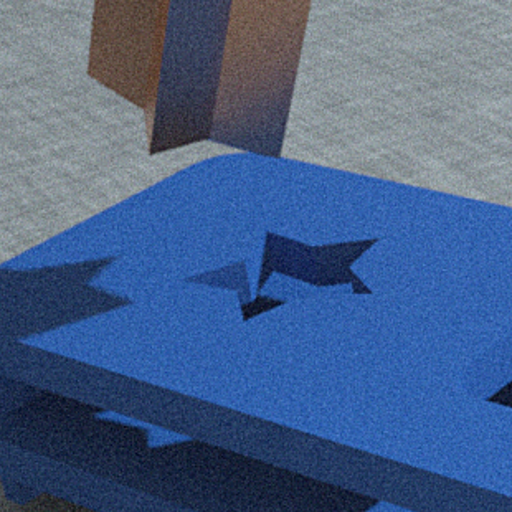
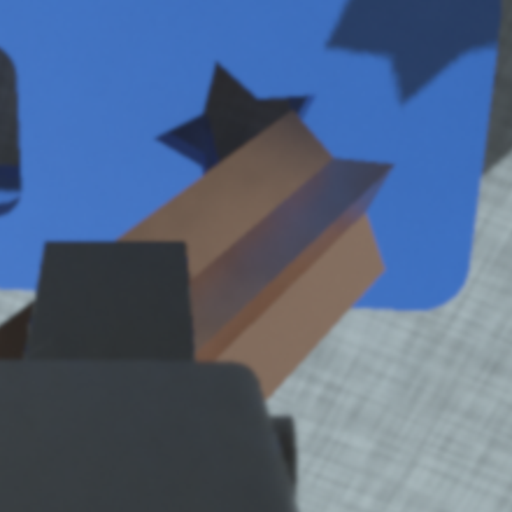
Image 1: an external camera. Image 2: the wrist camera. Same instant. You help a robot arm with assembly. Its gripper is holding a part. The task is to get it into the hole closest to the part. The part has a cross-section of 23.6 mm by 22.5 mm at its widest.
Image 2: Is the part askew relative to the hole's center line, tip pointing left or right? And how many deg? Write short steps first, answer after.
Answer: Tip at (319, 198)
30 mm back along its center line: (214, 291)
If it were straight, that would be at (325, 310)
The difference has a component of 111.7 px left
At about 9.11 px/mm, that's 111.7 / 9.11 = 12.3 mm
Its tail end leans asin(12.3 / 30) = 24° that way, so its tip points right
Answer: right, 24 deg
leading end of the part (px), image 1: (196, 108)
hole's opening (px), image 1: (289, 271)
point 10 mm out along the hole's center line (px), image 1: (275, 190)
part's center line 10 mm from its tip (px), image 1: (208, 33)
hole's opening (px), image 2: (241, 141)
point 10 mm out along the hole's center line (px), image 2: (238, 168)
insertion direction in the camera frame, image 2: [0.15, -0.43, 0.89]
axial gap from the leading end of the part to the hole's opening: 17.8 mm
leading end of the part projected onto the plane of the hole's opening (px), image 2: (316, 147)
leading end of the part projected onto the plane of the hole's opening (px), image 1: (224, 252)

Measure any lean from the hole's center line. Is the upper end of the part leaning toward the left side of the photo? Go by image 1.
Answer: No

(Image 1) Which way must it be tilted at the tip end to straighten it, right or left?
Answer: right

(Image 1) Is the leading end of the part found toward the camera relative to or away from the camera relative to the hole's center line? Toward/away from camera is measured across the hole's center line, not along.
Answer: away

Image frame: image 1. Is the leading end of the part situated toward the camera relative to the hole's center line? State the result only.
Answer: no
